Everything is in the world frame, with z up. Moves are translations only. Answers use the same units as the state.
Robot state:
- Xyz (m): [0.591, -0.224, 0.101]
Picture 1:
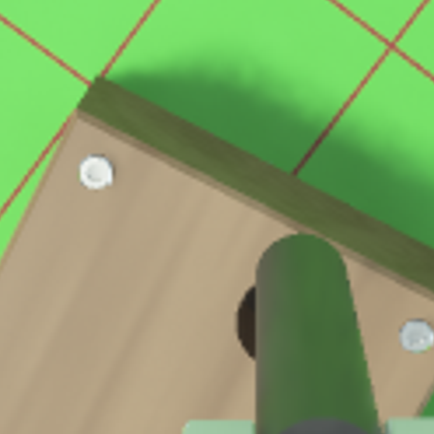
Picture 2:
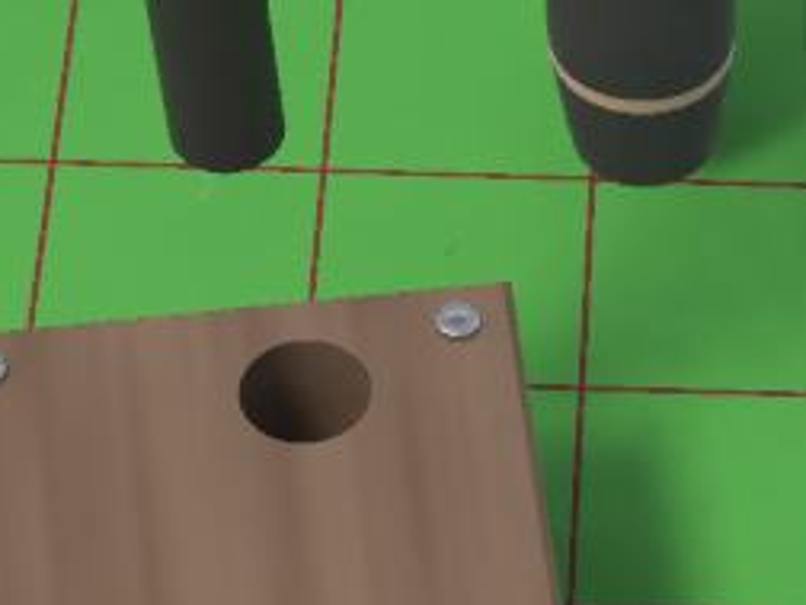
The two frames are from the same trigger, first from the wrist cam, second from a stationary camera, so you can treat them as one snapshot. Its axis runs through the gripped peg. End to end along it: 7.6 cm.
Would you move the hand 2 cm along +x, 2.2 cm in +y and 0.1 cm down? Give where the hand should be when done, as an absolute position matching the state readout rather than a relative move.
[0.611, -0.202, 0.100]
